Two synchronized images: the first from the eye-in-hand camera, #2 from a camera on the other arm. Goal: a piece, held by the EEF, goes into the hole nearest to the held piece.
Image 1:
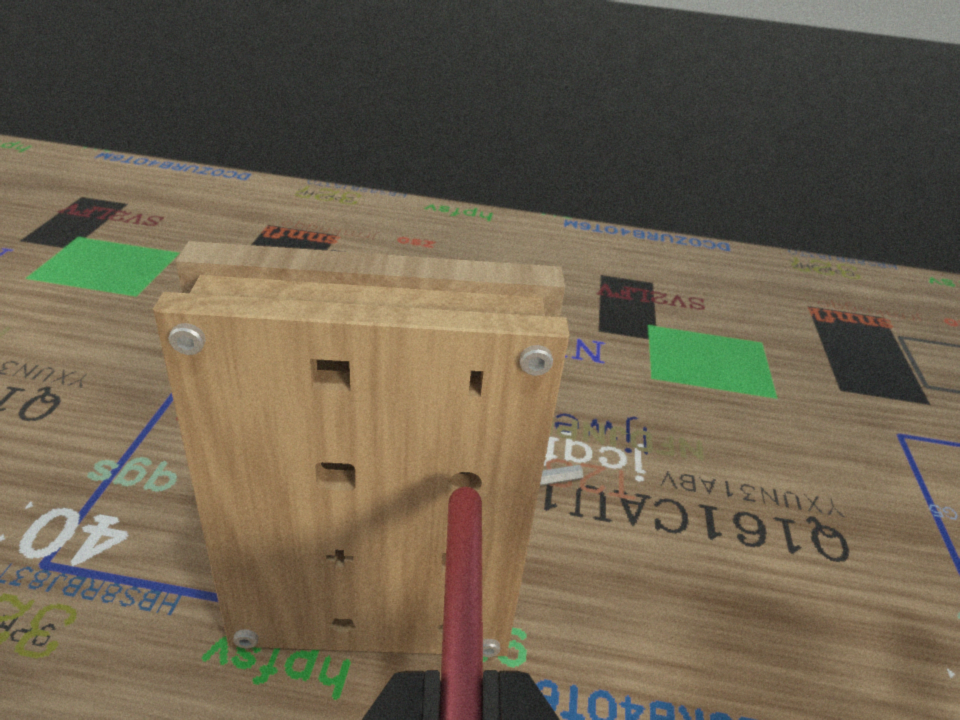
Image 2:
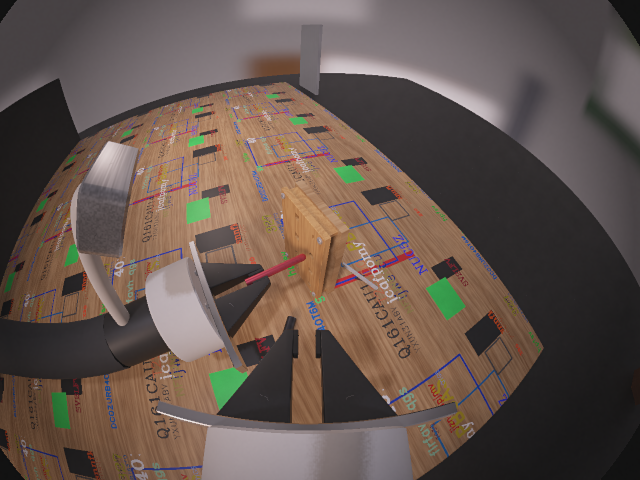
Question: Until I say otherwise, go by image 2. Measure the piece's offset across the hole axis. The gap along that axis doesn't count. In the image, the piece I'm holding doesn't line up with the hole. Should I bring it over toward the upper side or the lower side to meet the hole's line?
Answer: lower
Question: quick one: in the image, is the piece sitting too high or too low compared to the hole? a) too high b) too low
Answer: a
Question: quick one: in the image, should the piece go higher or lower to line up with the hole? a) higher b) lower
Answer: b
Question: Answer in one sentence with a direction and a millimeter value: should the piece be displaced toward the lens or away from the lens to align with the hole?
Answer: It should be displaced 4 mm away from the lens.
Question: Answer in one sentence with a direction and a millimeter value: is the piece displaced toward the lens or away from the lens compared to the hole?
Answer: It is displaced 4 mm toward the lens.
